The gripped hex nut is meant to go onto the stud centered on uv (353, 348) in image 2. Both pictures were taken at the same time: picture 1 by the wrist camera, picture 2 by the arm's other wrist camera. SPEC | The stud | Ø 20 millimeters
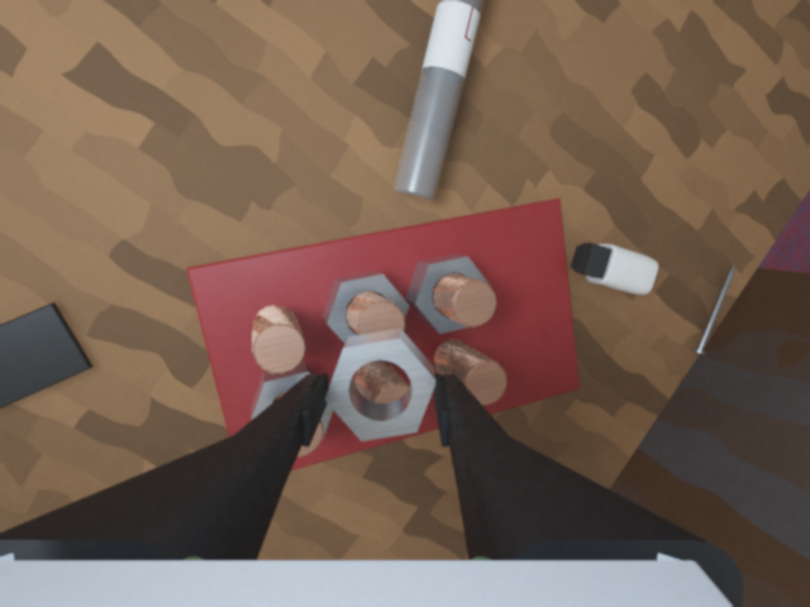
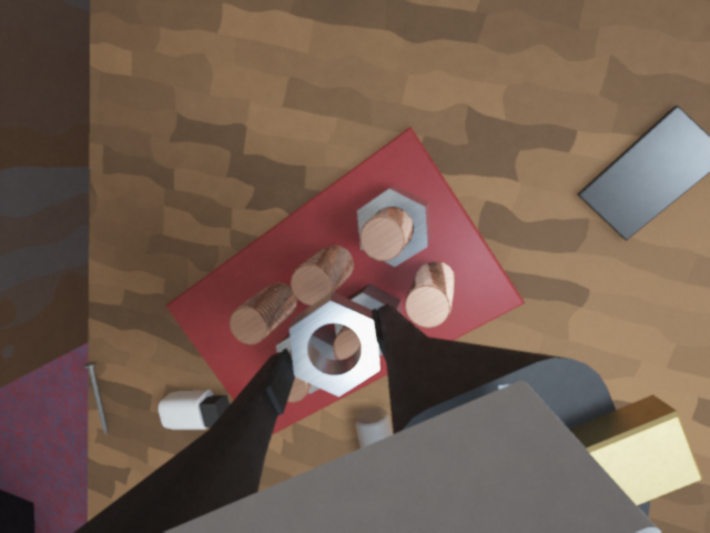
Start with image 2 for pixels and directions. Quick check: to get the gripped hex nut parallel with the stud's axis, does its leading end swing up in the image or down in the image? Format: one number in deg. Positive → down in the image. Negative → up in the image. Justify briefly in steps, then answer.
Leading end at [336, 335]
10 mm back along its center line: [335, 343]
If it were straight, that would be at [329, 345]
The difference has a component of 2.6 px up in the image
At about 2.38 px/mm, that's 2.6 / 2.38 = 1.1 mm
Its back end leans asin(1.1 / 10) = 6° that way, so its leading end points down in the image
Final answer: -6
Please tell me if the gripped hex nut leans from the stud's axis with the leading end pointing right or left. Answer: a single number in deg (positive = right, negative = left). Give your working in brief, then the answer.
Leading end at [336, 335]
10 mm back along its center line: [335, 343]
If it were straight, that would be at [329, 345]
The difference has a component of 6.1 px right
At about 2.49 px/mm, that's 6.1 / 2.49 = 2.4 mm
Its back end leans asin(2.4 / 10) = 14° that way, so its leading end points left
Final answer: -14
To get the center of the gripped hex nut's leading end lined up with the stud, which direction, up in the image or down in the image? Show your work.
Leading end at [336, 335], stud at [353, 348]
Gap along the axis ≈ 20.0 mm
Pushed straight on, it lands at [349, 318]
Its miss has a component of 29.9 px up in the image
Scale that way ≈ 2.06 px/mm
Offset = 29.9 / 2.06 = 14.5 mm
Final answer: down
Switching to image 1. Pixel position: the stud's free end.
[381, 325]
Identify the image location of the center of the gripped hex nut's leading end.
[382, 375]
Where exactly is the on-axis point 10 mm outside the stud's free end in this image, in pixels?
[388, 330]
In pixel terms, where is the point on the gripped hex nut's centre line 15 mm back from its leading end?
[380, 388]
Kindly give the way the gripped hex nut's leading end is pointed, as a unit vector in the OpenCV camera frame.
[0.00, -0.16, 0.99]
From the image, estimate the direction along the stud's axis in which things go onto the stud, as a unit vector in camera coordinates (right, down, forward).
[-0.27, -0.16, 0.95]
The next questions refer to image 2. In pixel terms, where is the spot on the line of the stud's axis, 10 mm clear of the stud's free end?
[347, 358]
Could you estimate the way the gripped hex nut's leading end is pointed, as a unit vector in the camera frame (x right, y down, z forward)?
[0.00, -0.16, 0.99]
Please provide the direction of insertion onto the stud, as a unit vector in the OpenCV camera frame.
[0.25, -0.25, 0.94]
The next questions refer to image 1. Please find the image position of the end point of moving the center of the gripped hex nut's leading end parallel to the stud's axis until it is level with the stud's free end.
[371, 361]
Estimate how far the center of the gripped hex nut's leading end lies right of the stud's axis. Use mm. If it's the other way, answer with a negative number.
-4.5
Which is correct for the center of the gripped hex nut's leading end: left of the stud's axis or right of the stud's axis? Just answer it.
left
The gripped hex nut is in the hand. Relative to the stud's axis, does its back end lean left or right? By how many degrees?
left, 16 degrees
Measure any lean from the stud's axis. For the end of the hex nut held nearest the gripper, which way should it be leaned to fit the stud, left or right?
right
